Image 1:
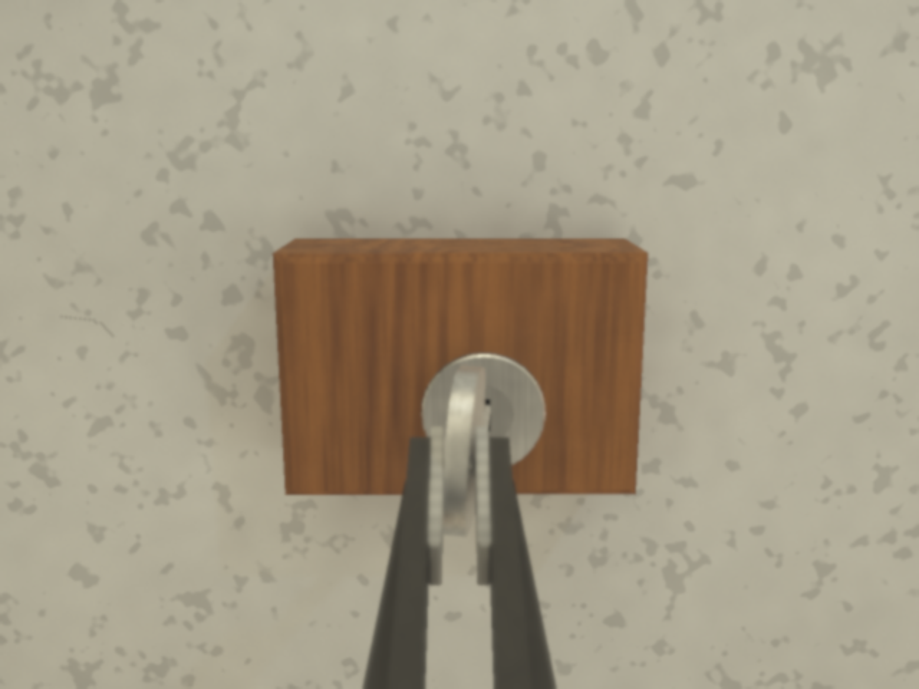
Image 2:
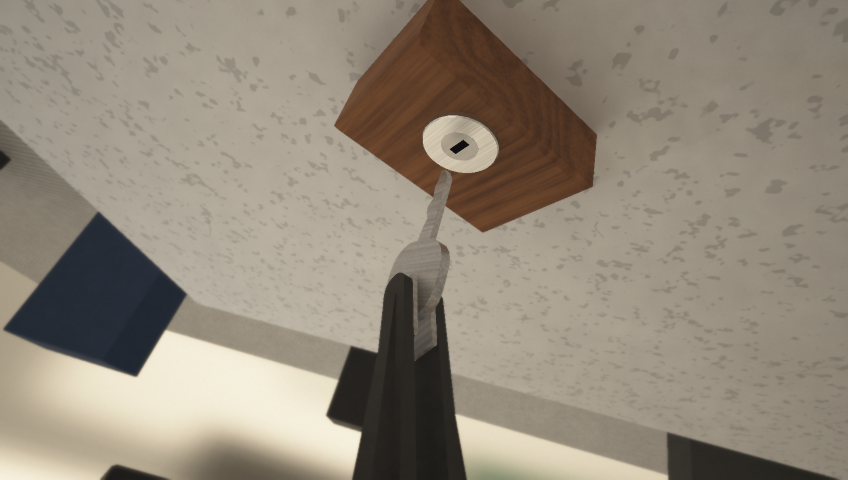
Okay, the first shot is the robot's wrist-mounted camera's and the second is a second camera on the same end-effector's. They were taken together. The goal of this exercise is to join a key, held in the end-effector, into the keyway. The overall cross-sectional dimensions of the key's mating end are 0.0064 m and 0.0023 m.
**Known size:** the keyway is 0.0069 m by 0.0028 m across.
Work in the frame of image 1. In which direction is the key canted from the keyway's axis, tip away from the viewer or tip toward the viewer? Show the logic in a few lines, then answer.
Tip at [484, 410]
30 mm back along its center line: [469, 439]
If it were straight, that would be at [490, 468]
The difference has a component of 29.4 px toward the viewer
At about 5.9 px/mm, that's 29.4 / 5.9 = 5.0 mm
Its back end leans asin(5.0 / 30) = 10° that way, so its tip points away from the viewer
So: Away

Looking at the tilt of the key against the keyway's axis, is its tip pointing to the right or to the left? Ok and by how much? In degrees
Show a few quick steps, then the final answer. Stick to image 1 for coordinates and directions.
Tip at [484, 410]
30 mm back along its center line: [469, 439]
If it were straight, that would be at [490, 468]
The difference has a component of 18.2 px to the left
At about 6.27 px/mm, that's 18.2 / 6.27 = 2.9 mm
Its back end leans asin(2.9 / 30) = 6° that way, so its tip points to the right
So: 6° right

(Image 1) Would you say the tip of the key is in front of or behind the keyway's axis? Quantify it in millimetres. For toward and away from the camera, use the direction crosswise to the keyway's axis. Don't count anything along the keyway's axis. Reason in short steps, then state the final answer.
Image 1: tip at [484, 410], keyway at [483, 414]
Image 2: tip at [445, 172], keyway at [459, 147]
Let g be the gap along the axis, d the offset away from image 1's camera, and s the offset to the right in image 1
s ≈ 0.3 mm
In image 1 it looks -0.9 mm out along the axis: 0.32 g + 0.95 d = -0.9
In image 2 it looks 8.7 mm out along the axis: 0.73 g - 0.63 d - 0.28 s = 8.7
Solving: g = 8.7 mm, d = -3.9 mm
So: 3.9 mm in front
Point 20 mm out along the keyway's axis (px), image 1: [487, 449]
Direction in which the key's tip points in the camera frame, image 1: [0.11, -0.08, 0.99]
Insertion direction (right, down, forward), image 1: [-0.01, -0.24, 0.97]
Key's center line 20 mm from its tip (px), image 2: [429, 228]
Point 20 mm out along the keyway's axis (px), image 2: [444, 194]
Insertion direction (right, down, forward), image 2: [0.27, -0.81, 0.51]
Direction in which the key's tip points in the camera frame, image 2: [0.27, -0.90, 0.34]
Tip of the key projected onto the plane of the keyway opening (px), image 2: [451, 152]
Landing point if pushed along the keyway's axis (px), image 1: [483, 396]

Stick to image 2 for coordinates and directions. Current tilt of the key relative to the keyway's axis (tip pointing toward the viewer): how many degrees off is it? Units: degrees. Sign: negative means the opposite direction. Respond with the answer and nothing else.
11
